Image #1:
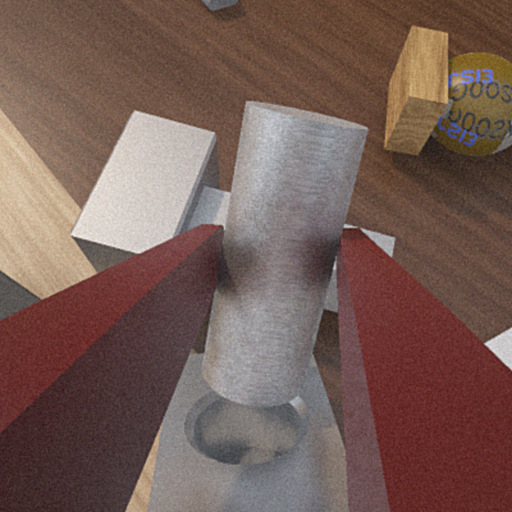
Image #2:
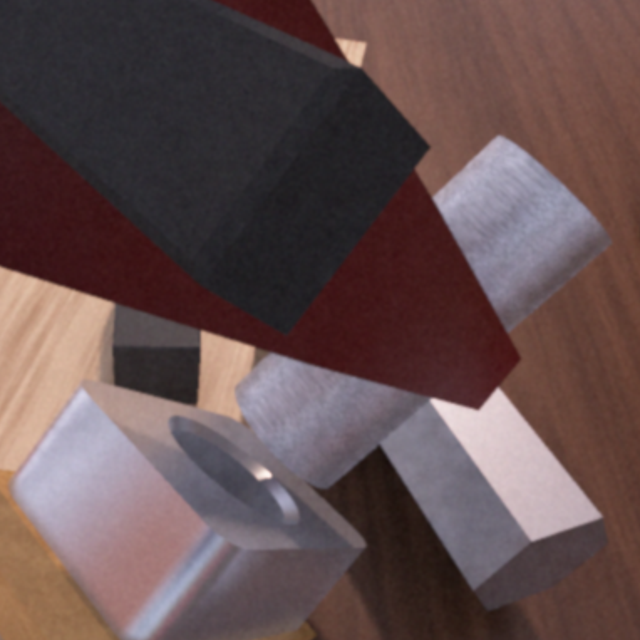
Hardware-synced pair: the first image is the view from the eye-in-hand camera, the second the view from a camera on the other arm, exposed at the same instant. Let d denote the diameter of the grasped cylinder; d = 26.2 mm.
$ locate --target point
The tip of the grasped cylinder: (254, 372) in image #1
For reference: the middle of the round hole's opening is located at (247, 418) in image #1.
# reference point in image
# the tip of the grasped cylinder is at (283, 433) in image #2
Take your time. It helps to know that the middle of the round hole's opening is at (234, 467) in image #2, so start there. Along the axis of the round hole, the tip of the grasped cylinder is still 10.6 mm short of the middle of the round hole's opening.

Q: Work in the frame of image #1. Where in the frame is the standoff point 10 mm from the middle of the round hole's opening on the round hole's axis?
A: (246, 384)

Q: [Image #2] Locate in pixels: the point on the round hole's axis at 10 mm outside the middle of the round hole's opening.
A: (265, 427)

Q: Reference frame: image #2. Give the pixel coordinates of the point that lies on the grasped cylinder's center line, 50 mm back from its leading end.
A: (486, 250)

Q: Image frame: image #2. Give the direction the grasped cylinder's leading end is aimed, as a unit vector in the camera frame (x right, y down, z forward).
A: [-0.68, 0.68, 0.28]

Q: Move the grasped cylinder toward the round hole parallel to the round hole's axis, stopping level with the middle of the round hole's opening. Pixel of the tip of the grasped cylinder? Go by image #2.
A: (250, 476)

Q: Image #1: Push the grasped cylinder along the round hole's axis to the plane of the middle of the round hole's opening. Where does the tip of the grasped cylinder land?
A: (254, 407)

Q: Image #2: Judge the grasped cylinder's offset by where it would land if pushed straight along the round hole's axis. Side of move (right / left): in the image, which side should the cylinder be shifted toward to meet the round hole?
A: Left

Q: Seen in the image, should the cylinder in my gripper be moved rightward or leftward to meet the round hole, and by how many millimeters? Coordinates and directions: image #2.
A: Leftward, 3 mm

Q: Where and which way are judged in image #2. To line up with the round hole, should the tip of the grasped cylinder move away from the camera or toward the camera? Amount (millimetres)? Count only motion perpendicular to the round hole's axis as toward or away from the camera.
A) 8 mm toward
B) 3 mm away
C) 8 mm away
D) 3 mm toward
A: D

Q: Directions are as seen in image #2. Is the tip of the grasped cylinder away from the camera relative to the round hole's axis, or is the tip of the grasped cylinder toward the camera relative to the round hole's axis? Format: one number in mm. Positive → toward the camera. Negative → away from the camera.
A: -3

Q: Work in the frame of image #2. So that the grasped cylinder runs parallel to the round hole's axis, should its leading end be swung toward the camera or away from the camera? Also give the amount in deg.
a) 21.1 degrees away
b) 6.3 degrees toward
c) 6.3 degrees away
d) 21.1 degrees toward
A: b

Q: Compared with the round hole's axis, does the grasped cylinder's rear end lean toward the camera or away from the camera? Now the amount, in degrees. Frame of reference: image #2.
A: toward, 6.3 degrees

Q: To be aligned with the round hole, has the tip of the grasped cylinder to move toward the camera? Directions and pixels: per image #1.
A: yes

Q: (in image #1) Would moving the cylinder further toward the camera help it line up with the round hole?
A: Yes
